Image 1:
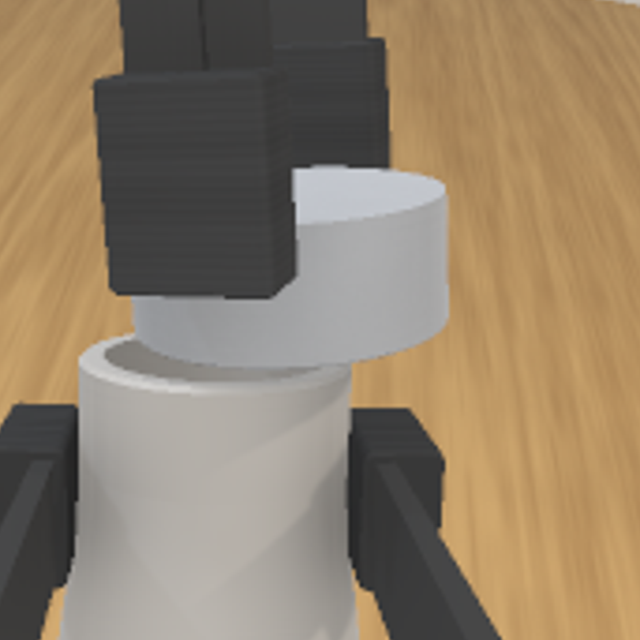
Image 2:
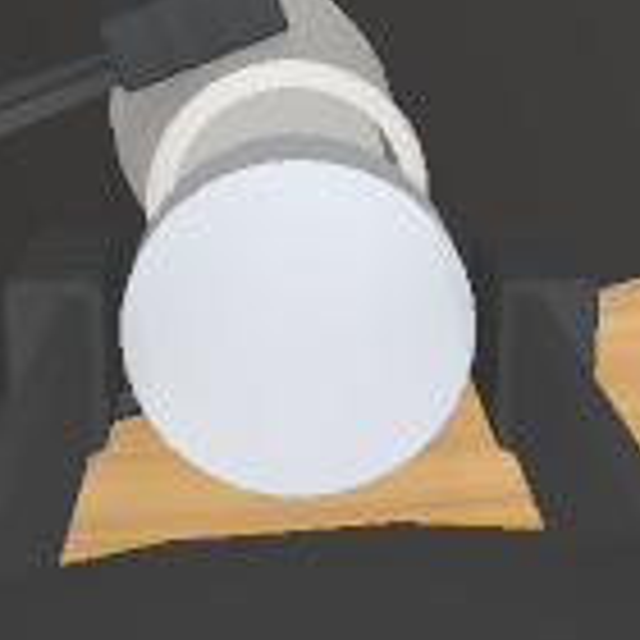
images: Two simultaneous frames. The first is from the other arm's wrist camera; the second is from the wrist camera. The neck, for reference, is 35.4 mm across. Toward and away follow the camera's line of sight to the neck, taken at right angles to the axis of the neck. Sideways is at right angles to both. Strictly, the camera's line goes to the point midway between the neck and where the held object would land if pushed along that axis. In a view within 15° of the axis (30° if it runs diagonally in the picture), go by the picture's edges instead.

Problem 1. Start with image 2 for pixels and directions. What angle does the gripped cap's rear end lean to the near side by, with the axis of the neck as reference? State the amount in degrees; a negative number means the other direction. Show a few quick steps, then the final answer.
If it were straight, the gripped cap would be seen about 21° from end-on
It's seen about 17° from end-on
Its rear end leans 21 - 17 = 4° to the near side, so its leading end points to the far side
Answer: 4
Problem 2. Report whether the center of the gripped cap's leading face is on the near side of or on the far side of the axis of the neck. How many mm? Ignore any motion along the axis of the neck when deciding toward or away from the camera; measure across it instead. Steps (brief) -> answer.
Image 2: leading end at (296, 292), neck at (289, 202)
Image 1: leading end at (291, 320), neck at (215, 355)
Let g be the gap along the axis, d the offset away from image 2's camera, and s the offset to the right in image 2
s ≈ -3.5 mm
In image 2 it looks 10.4 mm out along the axis: 0.3 g + 0.95 d + 0.03 s = 10.4
In image 1 it looks 4.6 mm out along the axis: 0.98 g + 0.01 d + 0.22 s = 4.6
Solving: g = 5.4 mm, d = 9.4 mm
Answer: 9.4 mm to the far side
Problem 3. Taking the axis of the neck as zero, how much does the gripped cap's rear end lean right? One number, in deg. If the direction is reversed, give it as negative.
-5
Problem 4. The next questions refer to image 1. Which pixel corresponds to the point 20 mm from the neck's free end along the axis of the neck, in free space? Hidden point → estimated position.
(218, 201)
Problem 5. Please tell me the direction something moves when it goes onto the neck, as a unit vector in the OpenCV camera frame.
[-0.02, 0.99, 0.17]
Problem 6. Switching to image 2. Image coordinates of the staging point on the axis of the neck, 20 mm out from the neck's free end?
(311, 251)
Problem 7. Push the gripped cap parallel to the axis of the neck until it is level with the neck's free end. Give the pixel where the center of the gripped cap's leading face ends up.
(290, 278)
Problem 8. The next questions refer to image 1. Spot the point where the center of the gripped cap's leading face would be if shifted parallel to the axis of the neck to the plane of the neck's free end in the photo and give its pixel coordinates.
(289, 362)
